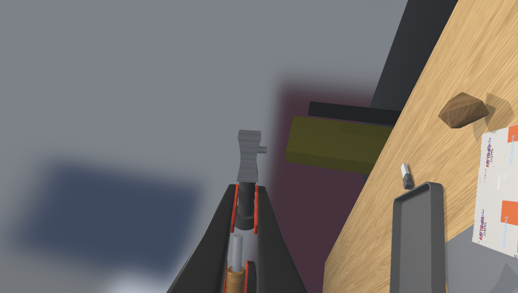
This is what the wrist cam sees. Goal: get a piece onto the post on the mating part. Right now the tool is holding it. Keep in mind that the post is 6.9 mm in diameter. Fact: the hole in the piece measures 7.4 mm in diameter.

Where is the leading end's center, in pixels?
[245, 222]
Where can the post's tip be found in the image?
[238, 235]
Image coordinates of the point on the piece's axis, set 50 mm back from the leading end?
[248, 159]
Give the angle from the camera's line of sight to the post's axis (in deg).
67°
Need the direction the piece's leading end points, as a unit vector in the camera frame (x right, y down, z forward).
[-0.07, 0.91, 0.42]
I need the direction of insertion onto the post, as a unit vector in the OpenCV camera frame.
[-0.06, 0.99, 0.08]
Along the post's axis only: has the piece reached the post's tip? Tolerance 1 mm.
no
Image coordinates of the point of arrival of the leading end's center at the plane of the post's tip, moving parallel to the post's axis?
[244, 235]
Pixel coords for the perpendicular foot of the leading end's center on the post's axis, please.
[239, 222]
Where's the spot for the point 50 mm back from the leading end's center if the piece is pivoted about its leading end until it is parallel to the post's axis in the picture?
[249, 152]
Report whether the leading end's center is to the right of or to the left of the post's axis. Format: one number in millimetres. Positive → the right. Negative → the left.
+4
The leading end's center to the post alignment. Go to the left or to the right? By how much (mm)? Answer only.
left, 4 mm
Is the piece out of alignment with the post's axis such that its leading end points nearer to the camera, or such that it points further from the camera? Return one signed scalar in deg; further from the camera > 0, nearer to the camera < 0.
+20
